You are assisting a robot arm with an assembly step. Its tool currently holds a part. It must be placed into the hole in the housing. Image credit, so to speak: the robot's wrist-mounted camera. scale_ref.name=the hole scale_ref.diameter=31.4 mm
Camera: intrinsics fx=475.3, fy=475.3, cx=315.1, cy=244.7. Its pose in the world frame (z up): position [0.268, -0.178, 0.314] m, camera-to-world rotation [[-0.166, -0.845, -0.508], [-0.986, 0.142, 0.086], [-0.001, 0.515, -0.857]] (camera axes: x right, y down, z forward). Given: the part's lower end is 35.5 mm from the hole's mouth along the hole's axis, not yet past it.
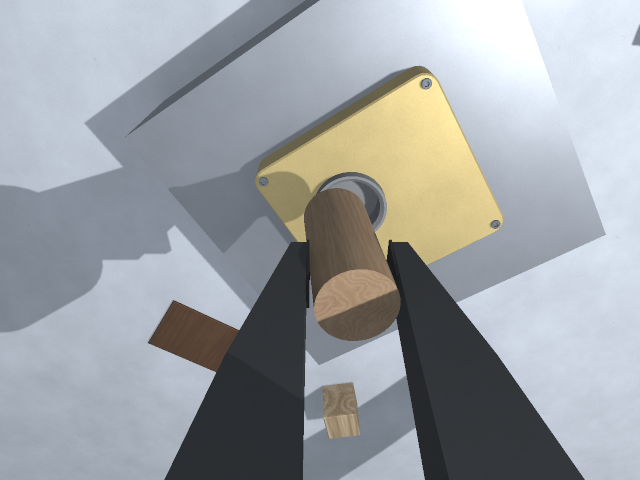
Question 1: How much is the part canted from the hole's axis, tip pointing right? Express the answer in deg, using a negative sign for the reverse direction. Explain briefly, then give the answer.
Tip at (335, 217)
50 mm back along its center line: (350, 276)
If it were straight, that would be at (339, 283)
The difference has a component of 10.8 px right
At about 2.84 px/mm, that's 10.8 / 2.84 = 3.8 mm
Its tail end leans asin(3.8 / 50) = 4° that way, so its tip points left
Answer: -4
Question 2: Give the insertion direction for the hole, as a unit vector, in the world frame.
[0.00, 0.00, -1.00]
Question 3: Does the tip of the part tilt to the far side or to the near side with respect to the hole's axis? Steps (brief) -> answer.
Tip at (335, 217)
50 mm back along its center line: (350, 276)
If it were straight, that would be at (339, 283)
The difference has a component of 4.9 px to the near side
At about 2.32 px/mm, that's 4.9 / 2.32 = 2.1 mm
Its tail end leans asin(2.1 / 50) = 2° that way, so its tip points to the far side
Answer: far side
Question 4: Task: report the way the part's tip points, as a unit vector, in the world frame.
[-0.04, 0.08, -1.00]
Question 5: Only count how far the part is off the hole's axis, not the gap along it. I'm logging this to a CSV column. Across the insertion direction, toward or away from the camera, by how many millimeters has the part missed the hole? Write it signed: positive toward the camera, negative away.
15.5
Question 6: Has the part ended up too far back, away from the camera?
No
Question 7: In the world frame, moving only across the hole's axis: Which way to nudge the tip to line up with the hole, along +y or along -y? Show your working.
Move right ≈ 7.7 mm, along [-0.04, -1.00, 0.00]
Move to the far side ≈ 15.5 mm, along [-1.00, 0.04, 0.00]
y: 7.7 × -1.0 + 15.5 × 0.04 = -7.1 mm
Answer: -y
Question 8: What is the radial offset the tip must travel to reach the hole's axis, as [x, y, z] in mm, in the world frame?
[-15.8, -7.1, 0.0]
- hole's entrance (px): (350, 210)
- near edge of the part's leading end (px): (331, 188)
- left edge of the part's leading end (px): (304, 221)
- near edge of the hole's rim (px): (347, 182)
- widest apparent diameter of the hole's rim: 60 px
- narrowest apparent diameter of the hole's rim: 53 px
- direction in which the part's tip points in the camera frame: [-0.07, -0.47, 0.88]
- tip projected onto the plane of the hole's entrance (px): (332, 184)
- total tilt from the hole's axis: 5°
